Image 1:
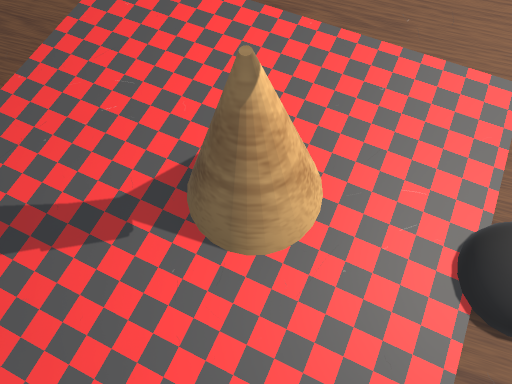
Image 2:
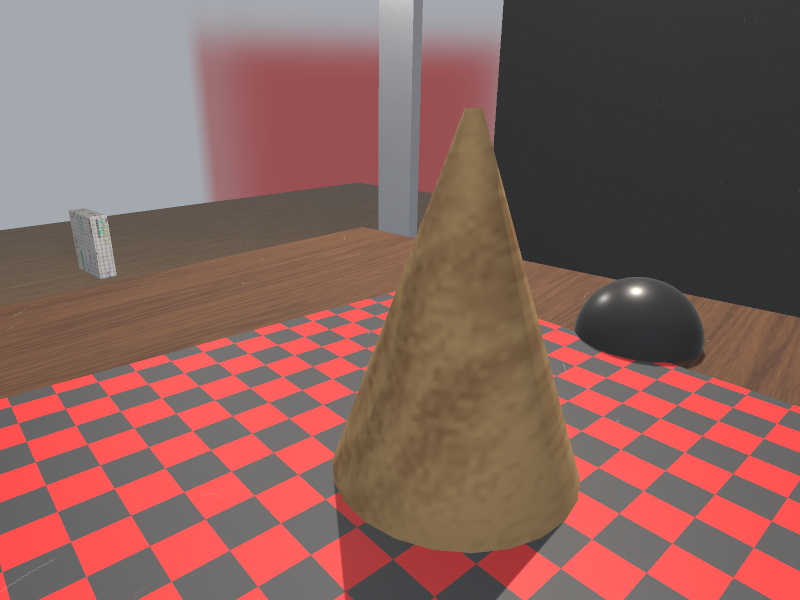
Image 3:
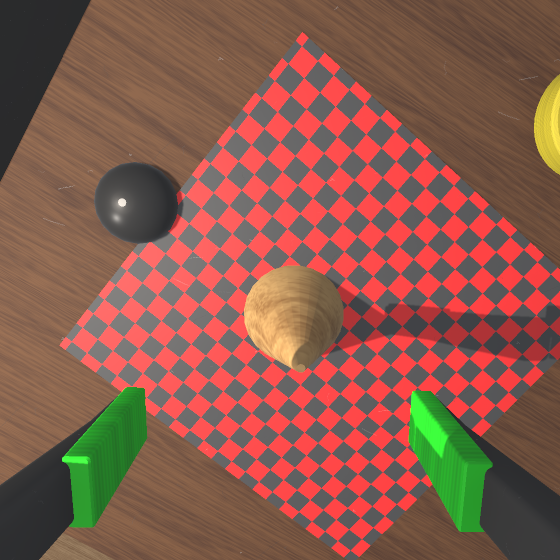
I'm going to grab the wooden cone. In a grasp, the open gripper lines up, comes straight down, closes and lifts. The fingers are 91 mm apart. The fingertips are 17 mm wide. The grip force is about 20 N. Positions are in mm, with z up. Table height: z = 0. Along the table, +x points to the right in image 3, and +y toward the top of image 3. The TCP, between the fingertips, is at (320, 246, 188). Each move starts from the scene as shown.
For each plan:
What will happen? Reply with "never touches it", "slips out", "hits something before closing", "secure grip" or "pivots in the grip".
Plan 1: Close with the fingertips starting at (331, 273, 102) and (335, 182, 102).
secure grip
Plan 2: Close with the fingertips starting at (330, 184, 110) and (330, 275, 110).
secure grip
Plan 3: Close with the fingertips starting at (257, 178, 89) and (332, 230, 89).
hits something before closing
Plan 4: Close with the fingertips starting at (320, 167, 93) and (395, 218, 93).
never touches it
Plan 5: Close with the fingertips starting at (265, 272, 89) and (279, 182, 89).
never touches it
